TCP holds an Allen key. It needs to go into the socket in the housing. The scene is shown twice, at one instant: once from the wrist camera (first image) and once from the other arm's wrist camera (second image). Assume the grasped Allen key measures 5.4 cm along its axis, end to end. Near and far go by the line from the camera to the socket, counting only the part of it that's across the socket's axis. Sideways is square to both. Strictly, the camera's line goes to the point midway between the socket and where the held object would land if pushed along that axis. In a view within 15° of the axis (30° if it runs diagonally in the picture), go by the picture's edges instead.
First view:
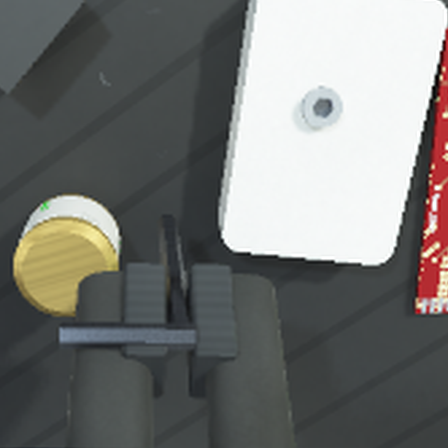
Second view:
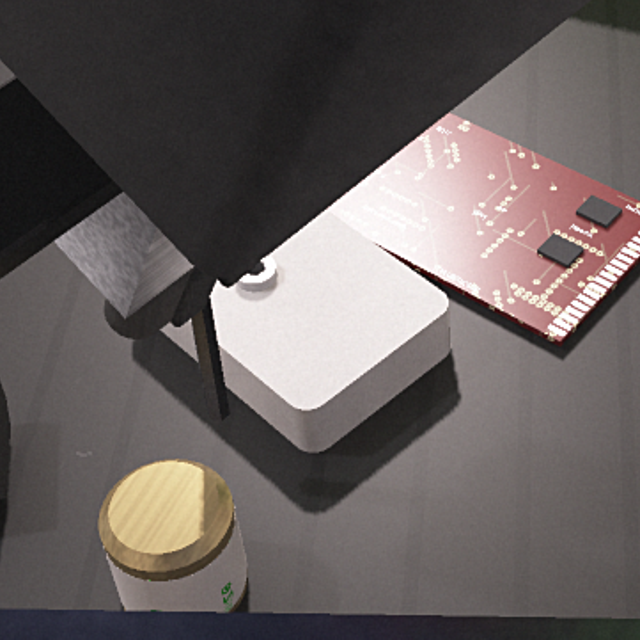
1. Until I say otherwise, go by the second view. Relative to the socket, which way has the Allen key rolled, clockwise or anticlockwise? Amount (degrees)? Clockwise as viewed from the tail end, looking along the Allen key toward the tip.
Can't tell exactly from this view: somewhere between 19° clockwise and 9° anticlockwise. I'd look again from closer, or from another side.
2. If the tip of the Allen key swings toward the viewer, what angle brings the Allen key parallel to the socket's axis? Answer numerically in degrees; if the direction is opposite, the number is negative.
1
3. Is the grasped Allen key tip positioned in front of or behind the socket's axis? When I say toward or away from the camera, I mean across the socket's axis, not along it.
in front
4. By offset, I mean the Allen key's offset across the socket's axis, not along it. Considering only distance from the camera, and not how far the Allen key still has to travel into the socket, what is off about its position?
It is too close to the camera
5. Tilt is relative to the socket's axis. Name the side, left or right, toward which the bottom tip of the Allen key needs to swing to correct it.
right
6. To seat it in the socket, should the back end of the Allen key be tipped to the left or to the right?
left
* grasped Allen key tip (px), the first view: [166, 222]
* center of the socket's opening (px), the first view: [323, 108]
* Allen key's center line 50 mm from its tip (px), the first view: [180, 331]
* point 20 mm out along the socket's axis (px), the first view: [346, 127]
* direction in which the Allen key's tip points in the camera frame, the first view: [-0.03, -0.42, 0.91]
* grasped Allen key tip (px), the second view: [218, 413]
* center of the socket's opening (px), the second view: [254, 268]
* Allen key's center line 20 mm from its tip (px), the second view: [205, 337]
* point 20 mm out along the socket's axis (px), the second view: [241, 192]
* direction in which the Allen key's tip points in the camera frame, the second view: [0.03, 0.71, 0.70]
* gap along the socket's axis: 4.1 mm
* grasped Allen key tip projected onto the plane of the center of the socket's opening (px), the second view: [222, 428]
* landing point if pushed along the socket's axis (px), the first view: [166, 216]
